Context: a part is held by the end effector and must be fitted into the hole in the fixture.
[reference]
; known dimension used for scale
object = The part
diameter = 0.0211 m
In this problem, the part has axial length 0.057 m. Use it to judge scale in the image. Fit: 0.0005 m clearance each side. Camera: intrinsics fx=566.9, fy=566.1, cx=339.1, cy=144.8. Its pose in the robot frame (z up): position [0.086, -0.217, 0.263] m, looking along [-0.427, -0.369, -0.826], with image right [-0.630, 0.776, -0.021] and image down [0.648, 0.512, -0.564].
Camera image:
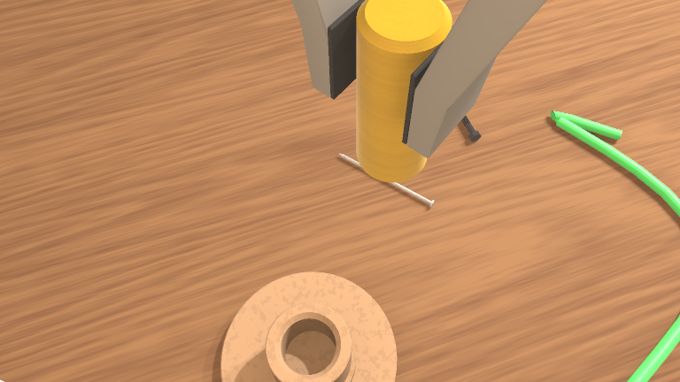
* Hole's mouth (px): x=308, y=344
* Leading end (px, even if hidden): x=391, y=155
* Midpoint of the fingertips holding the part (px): x=392, y=94
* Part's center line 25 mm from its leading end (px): x=396, y=104
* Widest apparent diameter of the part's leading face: 58 px
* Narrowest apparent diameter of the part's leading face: 48 px
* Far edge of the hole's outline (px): x=308, y=317
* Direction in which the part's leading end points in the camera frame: [0.03, 0.56, 0.83]
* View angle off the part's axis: 33°
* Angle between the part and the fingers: 1°
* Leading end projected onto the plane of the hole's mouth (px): x=380, y=267
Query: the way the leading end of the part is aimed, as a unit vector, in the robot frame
[0.00, 0.00, -1.00]
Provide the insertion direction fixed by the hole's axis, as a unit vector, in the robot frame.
[0.00, 0.00, -1.00]
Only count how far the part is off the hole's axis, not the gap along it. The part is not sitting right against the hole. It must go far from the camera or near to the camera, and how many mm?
Near to the camera, by 31.3 mm.
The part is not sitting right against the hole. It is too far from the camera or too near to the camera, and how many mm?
Too far from the camera, by 31.3 mm.
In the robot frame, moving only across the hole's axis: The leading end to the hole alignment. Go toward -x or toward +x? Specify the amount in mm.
43.9 mm +x
